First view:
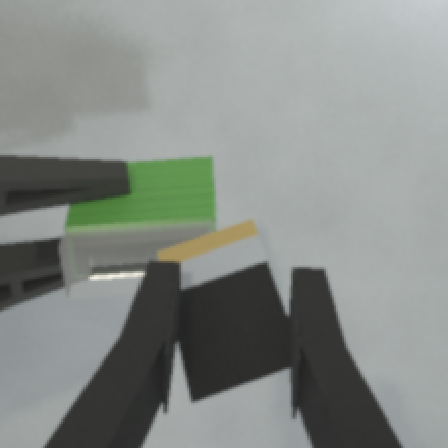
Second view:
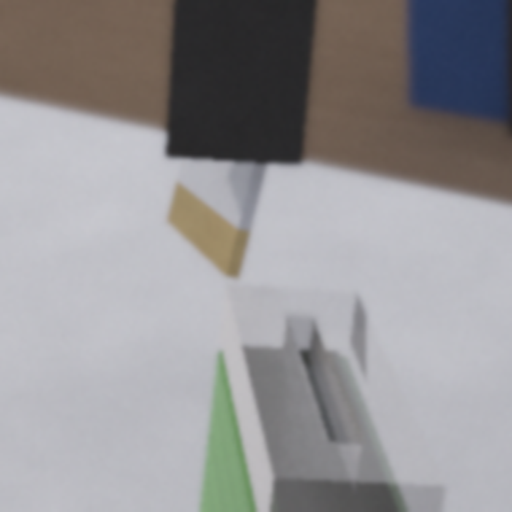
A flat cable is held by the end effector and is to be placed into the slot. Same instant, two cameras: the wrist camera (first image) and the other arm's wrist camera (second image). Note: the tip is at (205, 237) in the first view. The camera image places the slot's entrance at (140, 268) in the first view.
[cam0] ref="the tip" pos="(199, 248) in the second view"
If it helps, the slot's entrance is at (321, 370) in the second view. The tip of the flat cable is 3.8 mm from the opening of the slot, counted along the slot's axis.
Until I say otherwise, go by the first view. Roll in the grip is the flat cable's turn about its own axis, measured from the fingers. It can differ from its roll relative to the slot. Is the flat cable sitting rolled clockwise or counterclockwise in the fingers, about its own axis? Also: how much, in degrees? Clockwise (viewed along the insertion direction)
14° counterclockwise
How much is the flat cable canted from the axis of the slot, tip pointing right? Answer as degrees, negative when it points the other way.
-12
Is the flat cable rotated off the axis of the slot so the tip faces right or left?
Left
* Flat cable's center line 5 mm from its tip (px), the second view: (213, 192)
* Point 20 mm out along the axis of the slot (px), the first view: (132, 346)
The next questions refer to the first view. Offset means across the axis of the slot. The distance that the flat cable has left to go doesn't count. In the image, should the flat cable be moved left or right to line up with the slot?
Left
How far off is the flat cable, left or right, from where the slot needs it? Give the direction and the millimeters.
11.7 mm right
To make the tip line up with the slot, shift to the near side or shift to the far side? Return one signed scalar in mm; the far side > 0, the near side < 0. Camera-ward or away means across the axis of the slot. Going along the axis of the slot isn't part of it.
10.5
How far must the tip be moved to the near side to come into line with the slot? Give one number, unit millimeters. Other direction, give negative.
-10.5
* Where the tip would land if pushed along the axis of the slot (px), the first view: (205, 224)
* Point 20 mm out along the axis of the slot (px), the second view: (351, 129)
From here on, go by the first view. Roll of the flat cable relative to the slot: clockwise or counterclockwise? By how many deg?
10° counterclockwise
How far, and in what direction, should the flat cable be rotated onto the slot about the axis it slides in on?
10 degrees clockwise
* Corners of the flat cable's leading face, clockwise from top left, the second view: (165, 221), (177, 223), (239, 279), (225, 277)
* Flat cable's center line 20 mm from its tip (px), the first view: (231, 326)
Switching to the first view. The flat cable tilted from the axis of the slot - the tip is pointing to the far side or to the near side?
Near side
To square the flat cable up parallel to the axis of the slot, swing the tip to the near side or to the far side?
Far side
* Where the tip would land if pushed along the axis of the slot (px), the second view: (195, 289)
